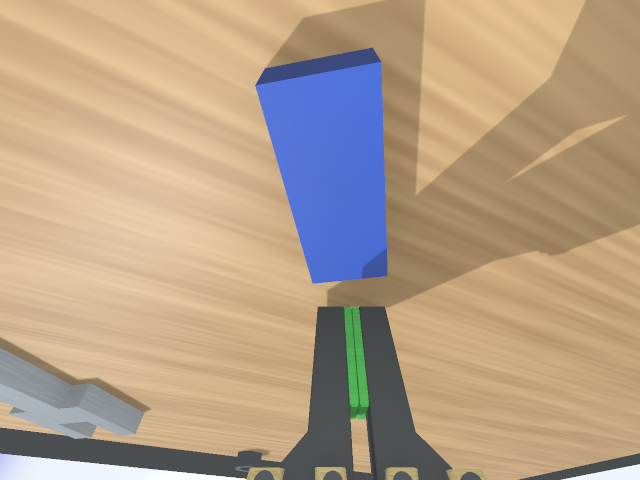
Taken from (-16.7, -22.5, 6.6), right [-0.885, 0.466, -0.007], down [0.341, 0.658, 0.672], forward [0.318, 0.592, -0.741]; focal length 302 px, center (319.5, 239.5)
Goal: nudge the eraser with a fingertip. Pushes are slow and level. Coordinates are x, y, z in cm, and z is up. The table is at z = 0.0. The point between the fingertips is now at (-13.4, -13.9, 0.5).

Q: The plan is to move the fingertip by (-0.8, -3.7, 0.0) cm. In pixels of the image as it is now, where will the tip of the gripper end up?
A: (322, 237)

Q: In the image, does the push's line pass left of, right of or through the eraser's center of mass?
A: Left of it

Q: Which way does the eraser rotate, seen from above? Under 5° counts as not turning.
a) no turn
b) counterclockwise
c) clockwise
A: c
